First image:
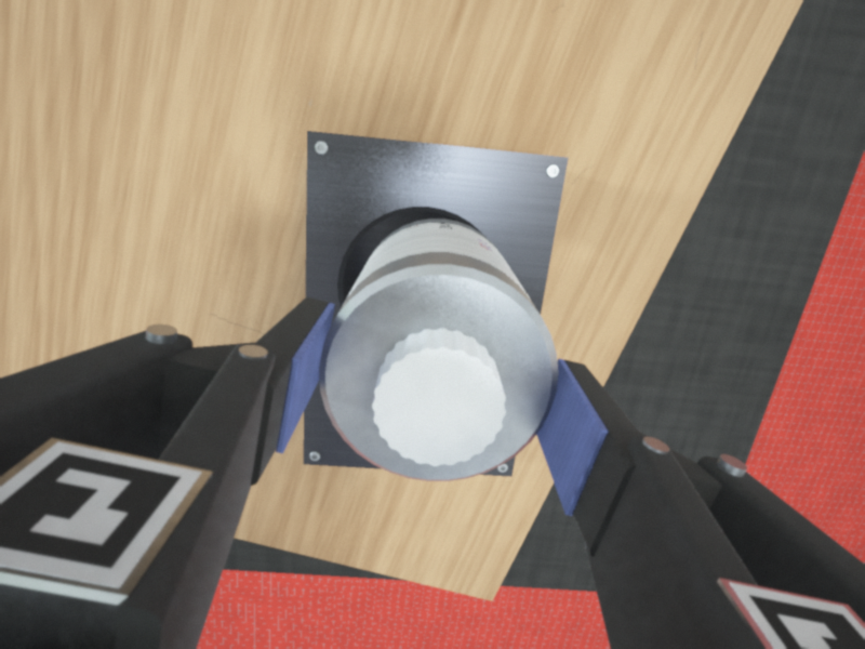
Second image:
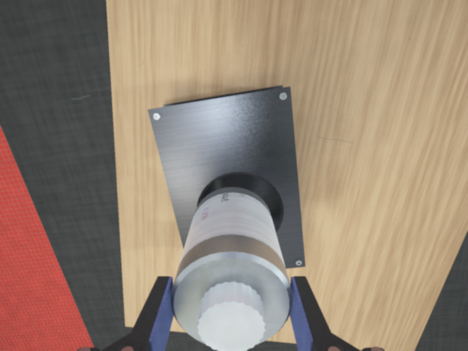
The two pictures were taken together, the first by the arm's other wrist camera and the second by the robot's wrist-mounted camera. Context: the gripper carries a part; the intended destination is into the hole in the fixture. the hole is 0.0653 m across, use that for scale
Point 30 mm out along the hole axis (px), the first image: [421, 313]
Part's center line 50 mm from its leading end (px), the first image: [437, 337]
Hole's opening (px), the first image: [420, 290]
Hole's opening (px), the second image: [239, 212]
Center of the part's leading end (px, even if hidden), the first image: [436, 293]
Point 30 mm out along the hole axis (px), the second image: [239, 233]
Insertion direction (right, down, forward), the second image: [0.04, -0.34, 0.94]
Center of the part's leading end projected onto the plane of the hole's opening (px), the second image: [232, 216]
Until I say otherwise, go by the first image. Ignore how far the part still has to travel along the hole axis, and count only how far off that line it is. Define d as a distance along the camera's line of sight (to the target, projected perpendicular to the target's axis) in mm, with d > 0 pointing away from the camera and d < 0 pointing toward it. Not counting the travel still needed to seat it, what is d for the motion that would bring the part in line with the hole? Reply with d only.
1.0
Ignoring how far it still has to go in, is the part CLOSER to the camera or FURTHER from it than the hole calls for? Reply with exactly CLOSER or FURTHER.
CLOSER
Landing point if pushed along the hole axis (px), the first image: [435, 287]
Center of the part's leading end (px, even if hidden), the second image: [232, 222]
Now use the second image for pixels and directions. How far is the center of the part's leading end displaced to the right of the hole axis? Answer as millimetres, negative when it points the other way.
-5.3
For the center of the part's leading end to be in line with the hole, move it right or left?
Right
